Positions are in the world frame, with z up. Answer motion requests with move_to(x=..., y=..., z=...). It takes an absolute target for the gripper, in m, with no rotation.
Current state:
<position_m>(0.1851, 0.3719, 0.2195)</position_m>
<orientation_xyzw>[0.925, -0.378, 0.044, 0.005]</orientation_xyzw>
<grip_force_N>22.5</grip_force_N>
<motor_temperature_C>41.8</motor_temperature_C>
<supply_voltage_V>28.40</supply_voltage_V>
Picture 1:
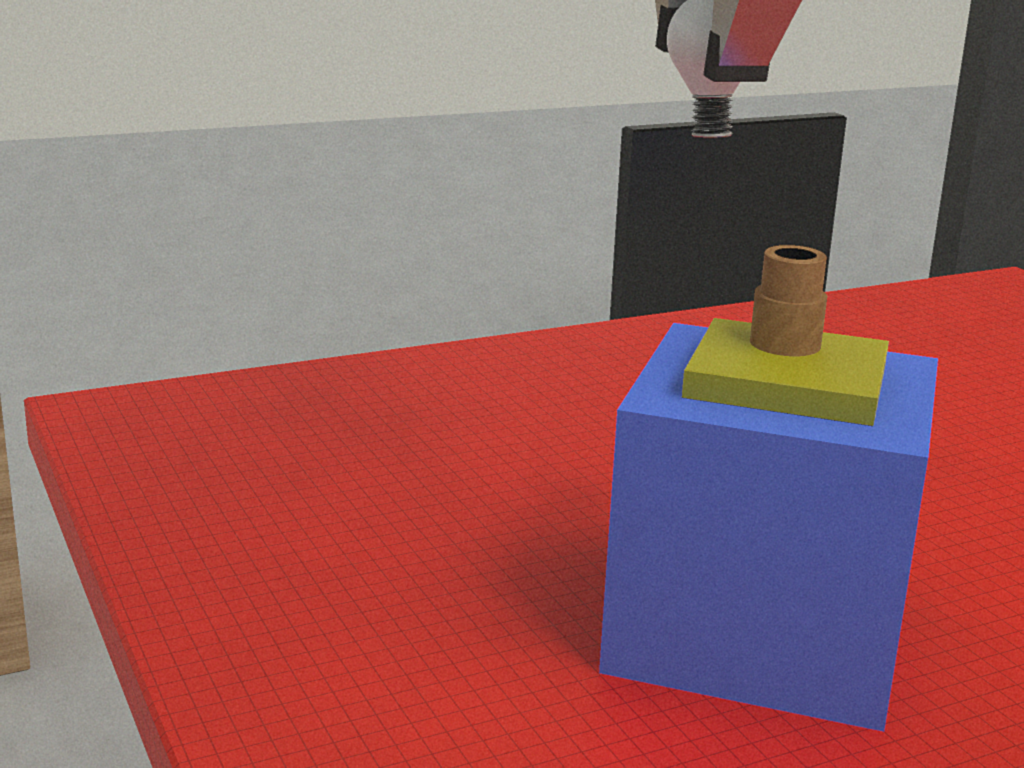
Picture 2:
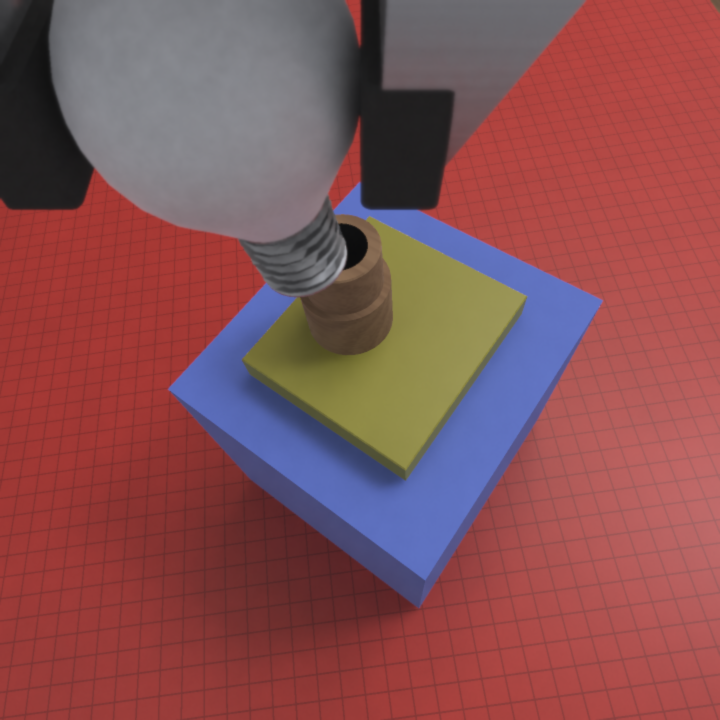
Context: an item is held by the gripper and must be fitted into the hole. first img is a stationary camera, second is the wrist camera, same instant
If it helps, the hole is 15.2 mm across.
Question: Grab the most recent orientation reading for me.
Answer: [0.925, -0.378, 0.044, 0.005]

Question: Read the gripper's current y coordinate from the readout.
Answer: 0.3719
